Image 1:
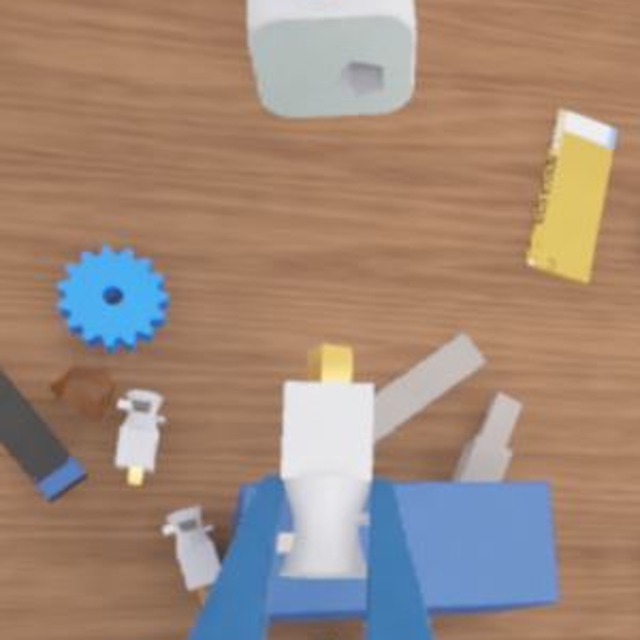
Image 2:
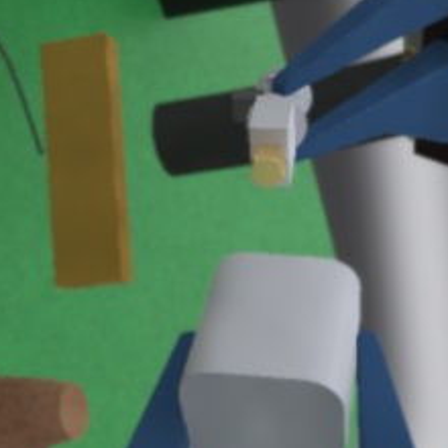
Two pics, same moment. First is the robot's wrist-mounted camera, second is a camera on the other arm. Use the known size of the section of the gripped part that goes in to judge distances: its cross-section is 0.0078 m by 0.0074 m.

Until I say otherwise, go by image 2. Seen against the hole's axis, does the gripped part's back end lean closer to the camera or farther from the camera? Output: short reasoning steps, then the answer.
Leading end at (266, 173)
30 mm back along its center line: (280, 110)
If it were straight, that would be at (286, 101)
The difference has a component of 10.4 px farther from the camera
At about 3.63 px/mm, that's 10.4 / 3.63 = 2.9 mm
Its back end leans asin(2.9 / 30) = 6° that way, so its leading end points closer to the camera
Answer: farther

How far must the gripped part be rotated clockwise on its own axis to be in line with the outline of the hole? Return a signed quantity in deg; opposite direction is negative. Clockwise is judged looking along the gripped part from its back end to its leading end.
0

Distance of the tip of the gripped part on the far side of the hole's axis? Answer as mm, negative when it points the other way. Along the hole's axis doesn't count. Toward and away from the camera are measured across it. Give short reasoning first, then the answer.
Image 2: leading end at (266, 173), hole at (274, 293)
Image 1: leading end at (332, 351), hole at (361, 79)
Let g be the gap along the axis, d the offset away from image 2's camera, and s the offset to the right in image 2
s ≈ -7.1 mm
In image 2 it looks 24.8 mm out along the axis: 0.7 g - 0.72 d - 0.03 s = 24.8
In image 1 it looks -7.9 mm across the axis (right is positive): -0.97 d - 0.23 s = -7.9
Solving: g = 45.2 mm, d = 9.8 mm
Answer: 9.8

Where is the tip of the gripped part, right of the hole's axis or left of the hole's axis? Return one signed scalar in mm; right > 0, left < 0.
-7.1

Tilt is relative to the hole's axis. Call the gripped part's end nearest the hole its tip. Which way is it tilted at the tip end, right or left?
right
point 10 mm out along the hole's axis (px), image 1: (364, 130)
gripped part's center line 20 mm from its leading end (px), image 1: (328, 467)
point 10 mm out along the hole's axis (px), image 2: (282, 255)
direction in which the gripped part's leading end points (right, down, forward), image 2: [-0.05, 0.67, -0.74]
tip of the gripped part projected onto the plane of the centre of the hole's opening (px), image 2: (224, 320)
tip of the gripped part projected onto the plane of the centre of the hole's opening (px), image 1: (319, 116)
